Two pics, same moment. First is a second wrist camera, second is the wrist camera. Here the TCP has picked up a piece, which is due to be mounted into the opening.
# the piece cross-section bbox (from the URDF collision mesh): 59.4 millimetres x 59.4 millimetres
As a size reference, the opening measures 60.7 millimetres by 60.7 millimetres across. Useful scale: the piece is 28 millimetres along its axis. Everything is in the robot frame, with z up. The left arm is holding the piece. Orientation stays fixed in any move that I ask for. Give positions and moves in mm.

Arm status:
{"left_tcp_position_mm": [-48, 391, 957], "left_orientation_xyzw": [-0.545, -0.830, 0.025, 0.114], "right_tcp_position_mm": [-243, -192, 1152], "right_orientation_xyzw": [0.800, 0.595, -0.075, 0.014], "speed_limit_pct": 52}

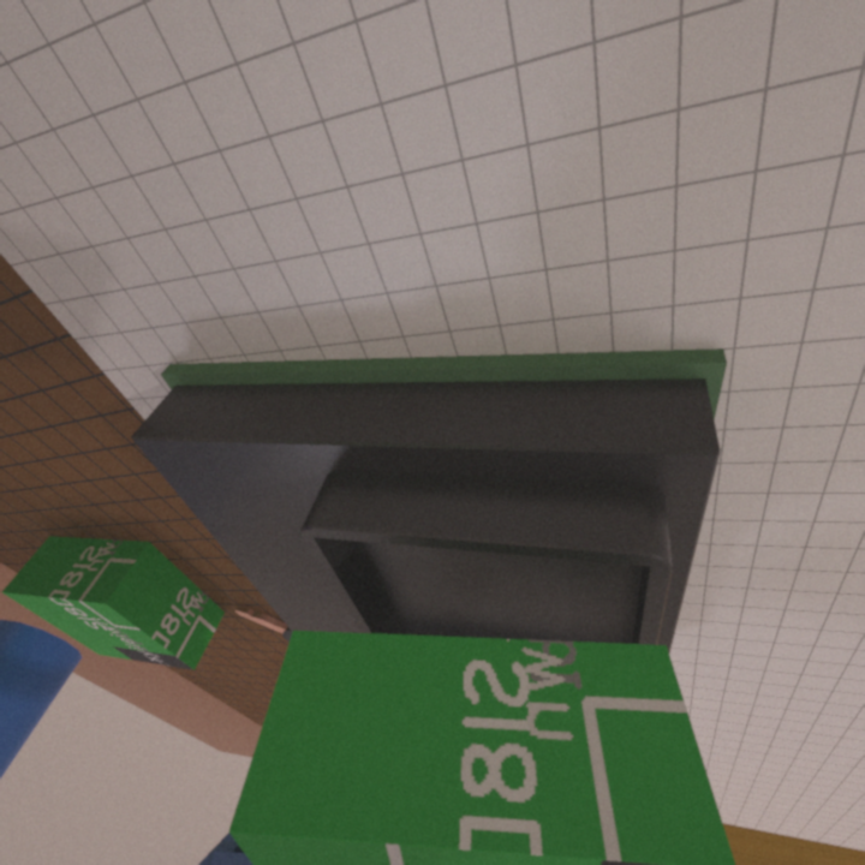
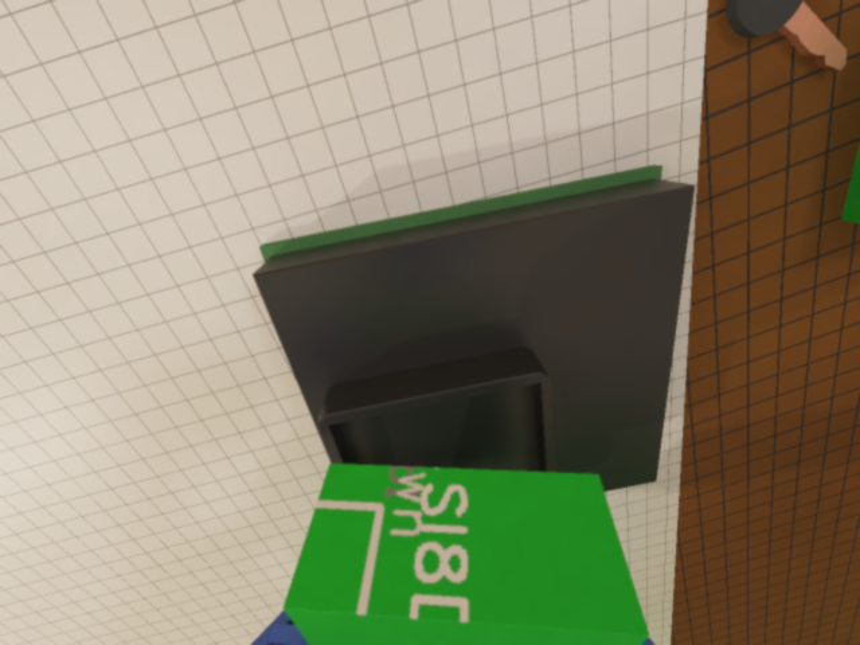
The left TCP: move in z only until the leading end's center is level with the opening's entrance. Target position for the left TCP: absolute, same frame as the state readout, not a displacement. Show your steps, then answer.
Now at [-48, 391, 957]
Move by [0, 0, -19]
x: -48 + 0 = -48
y: 391 + 0 = 391
z: 957 - 19 = 938
So: [-48, 391, 938]
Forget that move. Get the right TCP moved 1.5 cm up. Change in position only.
[0, 0, 15]
